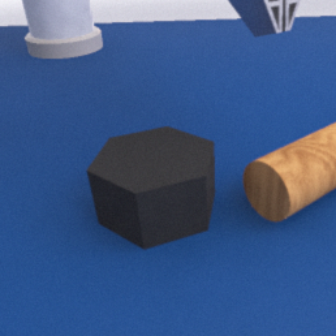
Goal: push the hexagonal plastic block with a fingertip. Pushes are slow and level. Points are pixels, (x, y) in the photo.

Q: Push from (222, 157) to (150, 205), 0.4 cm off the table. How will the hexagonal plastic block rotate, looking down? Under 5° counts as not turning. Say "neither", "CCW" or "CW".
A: neither
